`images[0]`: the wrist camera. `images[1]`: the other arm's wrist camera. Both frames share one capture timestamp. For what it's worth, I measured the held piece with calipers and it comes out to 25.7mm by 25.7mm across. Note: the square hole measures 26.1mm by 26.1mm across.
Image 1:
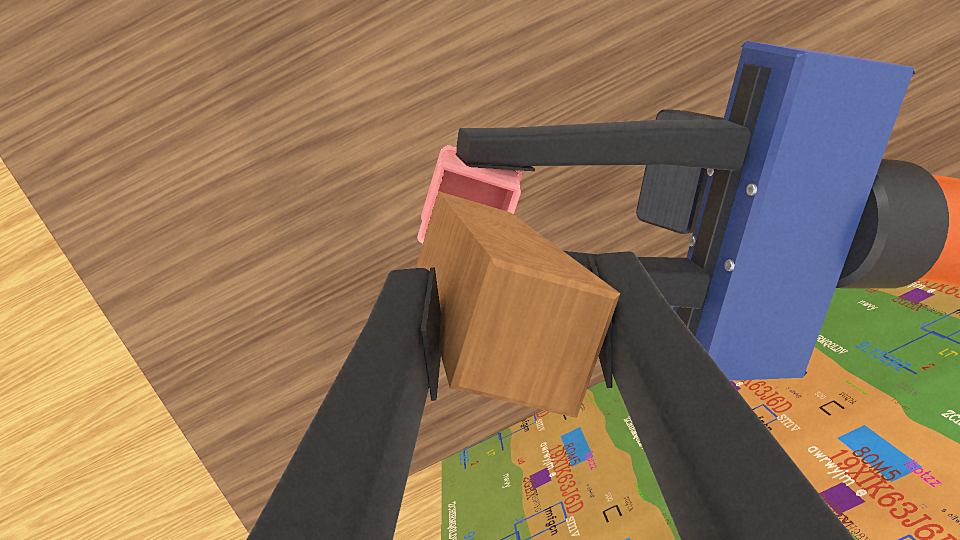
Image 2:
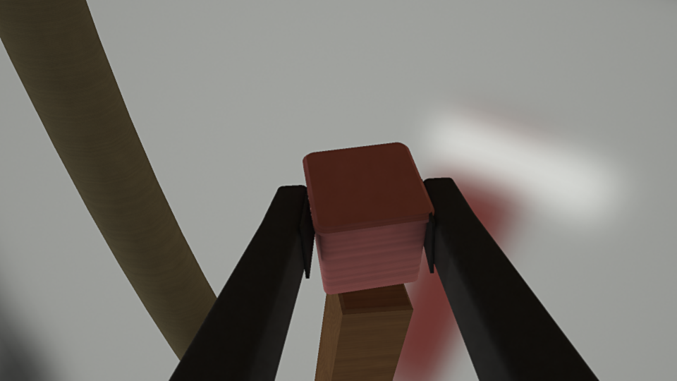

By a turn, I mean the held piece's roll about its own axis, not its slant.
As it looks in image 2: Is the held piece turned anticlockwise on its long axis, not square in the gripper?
Yes

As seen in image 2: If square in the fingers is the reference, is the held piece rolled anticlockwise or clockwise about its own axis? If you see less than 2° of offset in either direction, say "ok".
Anticlockwise

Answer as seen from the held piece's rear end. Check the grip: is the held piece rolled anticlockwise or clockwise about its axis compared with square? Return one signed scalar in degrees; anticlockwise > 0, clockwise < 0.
-22

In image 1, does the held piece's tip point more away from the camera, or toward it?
Away

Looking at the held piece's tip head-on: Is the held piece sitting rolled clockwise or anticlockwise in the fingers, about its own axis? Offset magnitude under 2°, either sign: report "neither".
Anticlockwise
